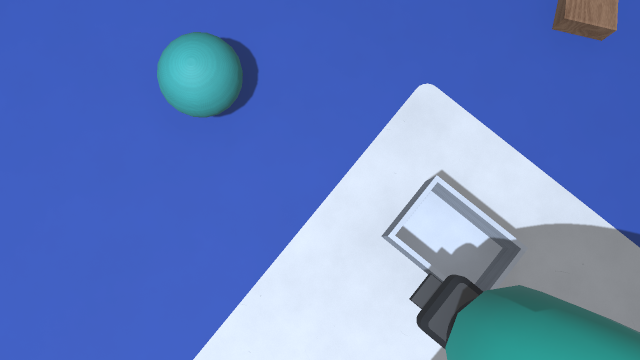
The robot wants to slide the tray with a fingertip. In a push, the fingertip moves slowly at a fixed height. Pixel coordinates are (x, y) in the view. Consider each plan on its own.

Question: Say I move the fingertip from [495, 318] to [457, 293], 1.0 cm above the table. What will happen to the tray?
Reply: It slides, and turns clockwise by about 15° (seen from above).

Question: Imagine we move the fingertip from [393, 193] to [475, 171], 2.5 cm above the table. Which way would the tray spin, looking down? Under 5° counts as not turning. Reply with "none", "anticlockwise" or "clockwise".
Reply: clockwise

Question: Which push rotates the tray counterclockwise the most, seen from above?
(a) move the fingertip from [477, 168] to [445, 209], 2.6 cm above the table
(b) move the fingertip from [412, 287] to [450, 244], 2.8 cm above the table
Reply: (a)

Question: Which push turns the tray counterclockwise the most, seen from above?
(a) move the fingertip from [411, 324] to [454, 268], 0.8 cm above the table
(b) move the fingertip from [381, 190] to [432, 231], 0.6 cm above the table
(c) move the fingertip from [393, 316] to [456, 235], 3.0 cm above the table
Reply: (a)
